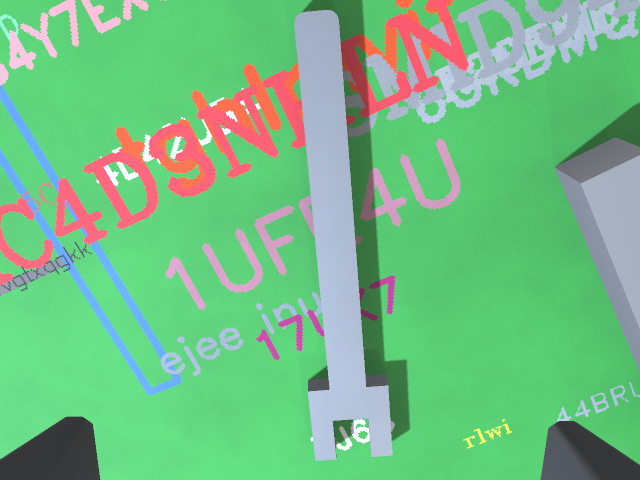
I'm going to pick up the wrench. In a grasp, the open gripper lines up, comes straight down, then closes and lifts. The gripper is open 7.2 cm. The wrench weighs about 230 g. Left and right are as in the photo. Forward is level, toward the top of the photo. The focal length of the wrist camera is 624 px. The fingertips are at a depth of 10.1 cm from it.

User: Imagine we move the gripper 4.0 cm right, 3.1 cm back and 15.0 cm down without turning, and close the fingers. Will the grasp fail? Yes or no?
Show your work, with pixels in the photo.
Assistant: Open fingertips: (331, 276) and (509, 278)
Their height above the table: 0.2 cm
Way in: a finger hits the wrench at (331, 268).
Answer: Yes

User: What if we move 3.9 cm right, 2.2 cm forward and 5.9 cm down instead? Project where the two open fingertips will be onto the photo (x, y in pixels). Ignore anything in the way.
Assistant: (332, 216) and (633, 218)

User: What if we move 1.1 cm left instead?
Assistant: (26, 456) and (472, 461)
